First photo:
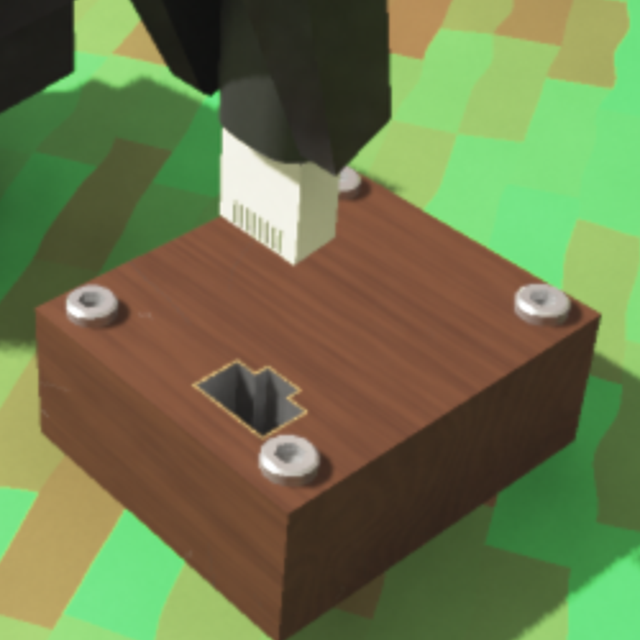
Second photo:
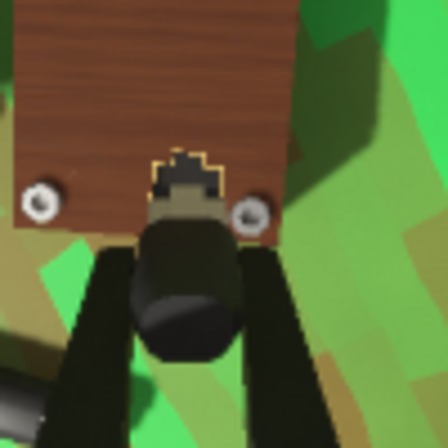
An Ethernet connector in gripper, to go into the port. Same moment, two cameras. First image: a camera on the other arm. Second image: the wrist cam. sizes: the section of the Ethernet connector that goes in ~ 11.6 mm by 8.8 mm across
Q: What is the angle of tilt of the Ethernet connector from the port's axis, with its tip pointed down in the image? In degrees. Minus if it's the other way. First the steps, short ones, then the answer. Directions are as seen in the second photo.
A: Tip at (187, 218)
30 mm back along its center line: (187, 296)
If it were straight, that would be at (169, 276)
The difference has a component of 20.2 px down in the image
At about 7.53 px/mm, that's 20.2 / 7.53 = 2.7 mm
Its tail end leans asin(2.7 / 30) = 5° that way, so its tip points up in the image
Final answer: -5
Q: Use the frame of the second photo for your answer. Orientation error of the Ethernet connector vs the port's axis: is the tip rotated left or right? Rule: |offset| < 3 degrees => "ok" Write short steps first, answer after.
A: Tip at (187, 218)
30 mm back along its center line: (187, 296)
If it were straight, that would be at (169, 276)
The difference has a component of 17.5 px right
At about 7.88 px/mm, that's 17.5 / 7.88 = 2.2 mm
Its tail end leans asin(2.2 / 30) = 4° that way, so its tip points left
Final answer: Left
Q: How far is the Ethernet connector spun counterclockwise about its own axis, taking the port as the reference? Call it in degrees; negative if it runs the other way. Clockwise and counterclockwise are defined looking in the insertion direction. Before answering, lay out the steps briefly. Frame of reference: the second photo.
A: Across its tip, its midline runs from (149, 218) to (225, 218)
Matched to the port, that would run from (149, 217) to (225, 220)
So it's rolled about 3° counterclockwise
Final answer: 3
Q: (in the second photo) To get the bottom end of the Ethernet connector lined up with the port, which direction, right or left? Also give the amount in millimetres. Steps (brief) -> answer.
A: Tip at (187, 218), port at (187, 185)
Gap along the axis ≈ 27.1 mm
Pushed straight in, it lands at (198, 181)
Its miss has a component of 11.5 px right
Scale that way ≈ 5.63 px/mm
Offset = 11.5 / 5.63 = 2.0 mm
Final answer: 2.0 mm left
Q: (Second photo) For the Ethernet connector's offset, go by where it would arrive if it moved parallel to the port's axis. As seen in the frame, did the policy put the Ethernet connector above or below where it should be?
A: Above
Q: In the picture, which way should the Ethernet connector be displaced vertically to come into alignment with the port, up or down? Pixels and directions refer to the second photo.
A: Down
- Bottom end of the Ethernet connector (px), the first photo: (276, 227)
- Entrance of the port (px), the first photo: (249, 398)
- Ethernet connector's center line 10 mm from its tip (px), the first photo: (280, 160)
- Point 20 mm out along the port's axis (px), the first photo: (256, 271)
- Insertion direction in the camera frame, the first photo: [0.03, 0.83, 0.56]
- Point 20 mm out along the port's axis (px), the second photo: (178, 212)
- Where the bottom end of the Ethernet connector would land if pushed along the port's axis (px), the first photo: (265, 404)
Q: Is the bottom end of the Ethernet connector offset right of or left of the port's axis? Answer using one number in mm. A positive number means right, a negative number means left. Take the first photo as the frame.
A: 2.0
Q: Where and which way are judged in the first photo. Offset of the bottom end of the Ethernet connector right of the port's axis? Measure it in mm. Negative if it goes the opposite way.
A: 2.0
